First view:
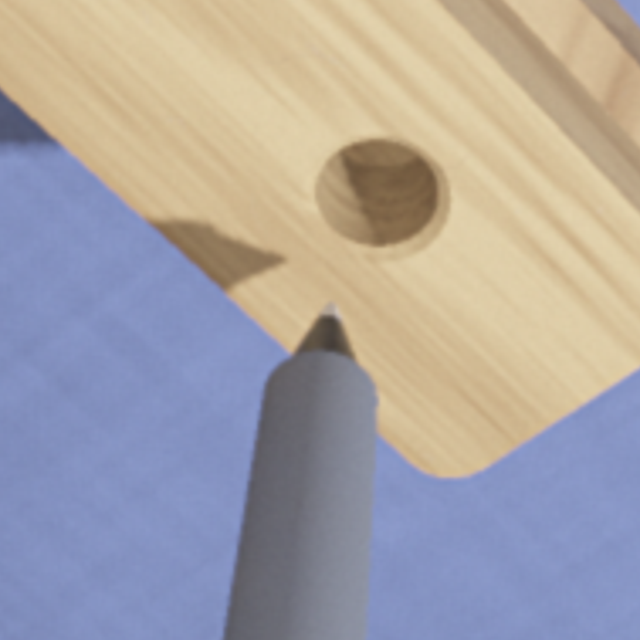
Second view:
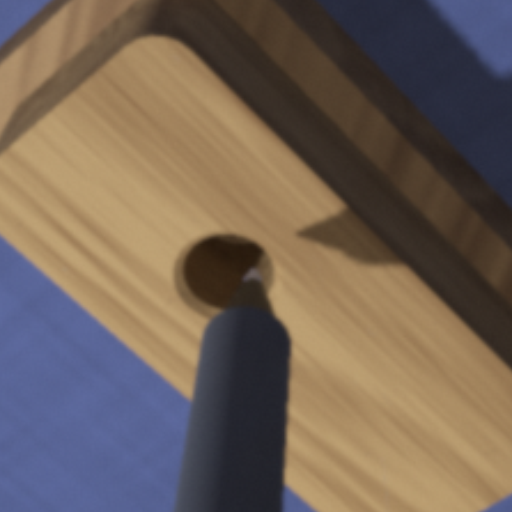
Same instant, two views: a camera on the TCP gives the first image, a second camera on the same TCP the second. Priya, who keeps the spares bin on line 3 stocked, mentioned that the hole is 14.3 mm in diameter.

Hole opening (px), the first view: (376, 200)
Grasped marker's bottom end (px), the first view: (330, 306)
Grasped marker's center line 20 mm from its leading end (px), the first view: (318, 422)
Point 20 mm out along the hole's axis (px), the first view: (370, 299)
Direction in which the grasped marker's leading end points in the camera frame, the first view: [0.06, -0.44, 0.90]
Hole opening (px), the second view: (227, 277)
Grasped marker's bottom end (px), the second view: (254, 271)
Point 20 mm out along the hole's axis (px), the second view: (215, 361)
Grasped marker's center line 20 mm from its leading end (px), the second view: (244, 362)
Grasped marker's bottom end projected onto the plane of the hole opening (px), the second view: (258, 234)
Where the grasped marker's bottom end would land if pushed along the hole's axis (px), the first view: (335, 258)
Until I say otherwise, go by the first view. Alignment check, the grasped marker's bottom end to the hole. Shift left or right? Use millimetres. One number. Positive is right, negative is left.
4
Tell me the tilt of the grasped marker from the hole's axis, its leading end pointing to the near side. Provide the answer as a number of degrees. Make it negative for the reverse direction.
0.0
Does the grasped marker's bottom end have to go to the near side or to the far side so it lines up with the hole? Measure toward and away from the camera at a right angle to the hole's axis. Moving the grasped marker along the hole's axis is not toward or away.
Near side
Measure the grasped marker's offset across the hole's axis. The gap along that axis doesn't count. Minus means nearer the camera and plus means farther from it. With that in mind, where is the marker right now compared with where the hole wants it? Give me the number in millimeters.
+8 mm
